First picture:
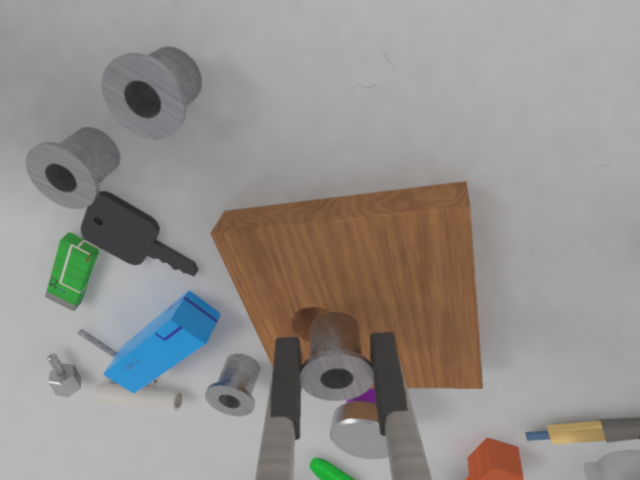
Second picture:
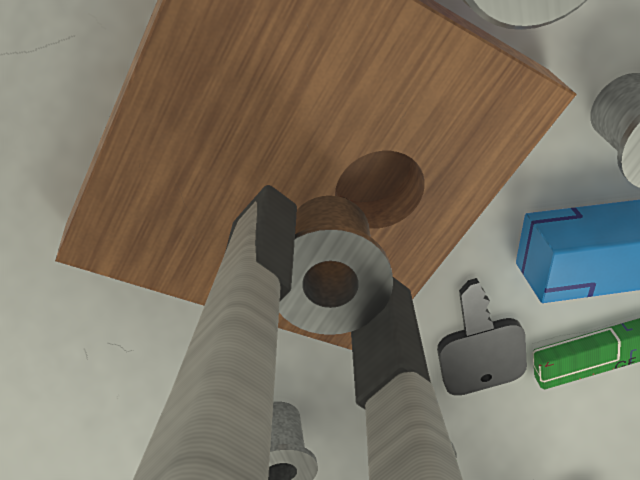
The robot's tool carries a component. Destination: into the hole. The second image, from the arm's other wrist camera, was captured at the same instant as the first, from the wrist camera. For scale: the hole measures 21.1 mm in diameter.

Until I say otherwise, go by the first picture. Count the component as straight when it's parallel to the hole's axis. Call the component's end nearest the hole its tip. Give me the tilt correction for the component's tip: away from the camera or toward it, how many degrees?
Toward the camera, 2°
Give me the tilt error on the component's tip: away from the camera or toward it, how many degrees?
Away from the camera, 2°
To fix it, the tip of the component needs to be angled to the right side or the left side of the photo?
It needs to be angled to the right side.
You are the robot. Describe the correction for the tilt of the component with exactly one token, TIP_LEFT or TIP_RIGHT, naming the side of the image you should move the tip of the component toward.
TIP_RIGHT
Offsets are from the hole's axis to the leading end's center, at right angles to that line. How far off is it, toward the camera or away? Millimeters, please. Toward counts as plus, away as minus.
+12.3 mm
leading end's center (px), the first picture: (334, 329)
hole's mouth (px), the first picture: (317, 326)
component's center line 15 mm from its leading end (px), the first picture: (336, 364)
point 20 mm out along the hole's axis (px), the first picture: (307, 368)
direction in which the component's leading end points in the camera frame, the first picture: [-0.02, -0.60, 0.80]
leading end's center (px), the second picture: (329, 231)
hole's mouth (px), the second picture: (380, 191)
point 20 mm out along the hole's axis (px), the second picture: (402, 243)
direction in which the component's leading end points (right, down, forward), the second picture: [0.00, -0.49, 0.87]
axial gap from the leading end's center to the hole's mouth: 10.3 mm
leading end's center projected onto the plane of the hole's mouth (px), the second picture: (321, 206)
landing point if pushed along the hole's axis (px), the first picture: (338, 308)
